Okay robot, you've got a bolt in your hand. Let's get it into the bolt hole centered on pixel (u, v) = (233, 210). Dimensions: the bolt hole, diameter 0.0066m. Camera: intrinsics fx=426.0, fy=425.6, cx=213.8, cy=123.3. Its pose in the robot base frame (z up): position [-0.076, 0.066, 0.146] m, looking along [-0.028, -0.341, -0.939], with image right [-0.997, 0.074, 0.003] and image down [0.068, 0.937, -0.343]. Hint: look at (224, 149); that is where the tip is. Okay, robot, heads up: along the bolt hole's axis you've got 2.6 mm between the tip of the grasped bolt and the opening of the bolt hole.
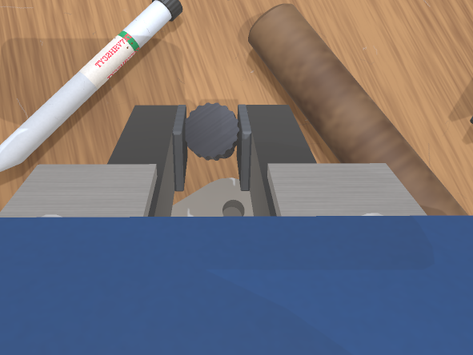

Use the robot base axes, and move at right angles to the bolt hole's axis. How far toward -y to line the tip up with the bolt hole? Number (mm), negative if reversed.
-18.2
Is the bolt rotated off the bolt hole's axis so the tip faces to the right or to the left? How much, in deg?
10 deg right
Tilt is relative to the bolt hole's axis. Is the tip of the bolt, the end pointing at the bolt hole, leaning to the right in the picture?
Yes
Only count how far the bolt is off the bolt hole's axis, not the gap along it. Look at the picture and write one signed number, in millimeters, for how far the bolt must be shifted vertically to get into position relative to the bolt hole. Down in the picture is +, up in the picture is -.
+18.1 mm
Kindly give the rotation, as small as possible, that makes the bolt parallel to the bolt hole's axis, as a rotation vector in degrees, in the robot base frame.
[3, -10, 0]
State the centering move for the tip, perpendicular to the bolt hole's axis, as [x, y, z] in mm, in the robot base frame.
[-1.2, 18.2, 0.0]
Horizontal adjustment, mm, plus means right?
2.6 mm
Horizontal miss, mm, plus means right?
-2.6 mm
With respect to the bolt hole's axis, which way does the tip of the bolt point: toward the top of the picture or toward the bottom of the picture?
Up
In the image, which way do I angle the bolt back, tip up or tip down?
Tip down
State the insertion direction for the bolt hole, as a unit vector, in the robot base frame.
[0.00, 0.00, -1.00]
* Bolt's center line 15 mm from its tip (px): (216, 137)
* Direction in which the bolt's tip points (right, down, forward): [0.17, 0.27, 0.95]
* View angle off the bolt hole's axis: 9 deg
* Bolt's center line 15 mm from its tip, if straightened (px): (225, 133)
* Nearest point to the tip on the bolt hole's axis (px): (233, 209)
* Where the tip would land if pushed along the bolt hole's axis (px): (224, 151)
